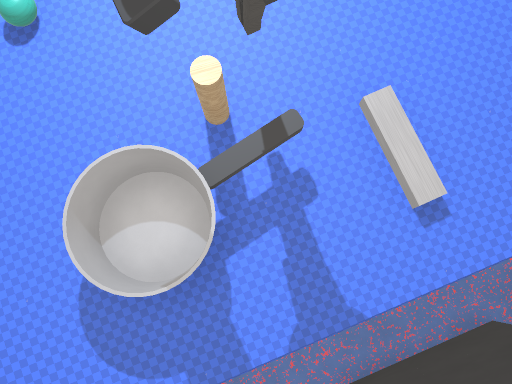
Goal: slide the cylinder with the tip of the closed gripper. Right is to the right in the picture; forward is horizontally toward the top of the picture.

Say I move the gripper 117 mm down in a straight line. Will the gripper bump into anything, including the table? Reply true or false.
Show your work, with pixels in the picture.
Path of the gripper's tip: [248, 22] to [251, 78]
Height above the table: 116 mm to -1 mm
After 107 mm, the body of the gripper hits the cylinder at [191, 76].
Answer: true
